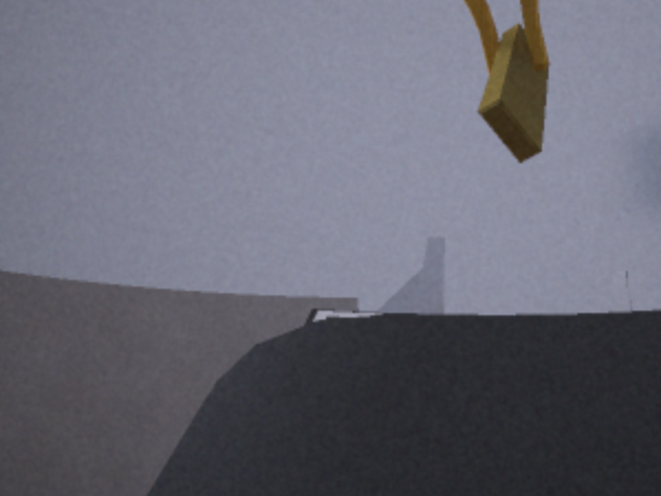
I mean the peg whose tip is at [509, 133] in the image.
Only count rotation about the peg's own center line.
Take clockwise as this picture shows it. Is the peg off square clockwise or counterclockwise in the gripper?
Counterclockwise
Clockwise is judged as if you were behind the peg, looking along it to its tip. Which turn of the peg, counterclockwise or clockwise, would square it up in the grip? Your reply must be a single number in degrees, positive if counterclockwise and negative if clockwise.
20
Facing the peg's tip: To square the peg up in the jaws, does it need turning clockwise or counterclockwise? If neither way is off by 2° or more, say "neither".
Clockwise
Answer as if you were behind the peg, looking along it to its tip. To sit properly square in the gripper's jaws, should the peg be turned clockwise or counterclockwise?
Counterclockwise
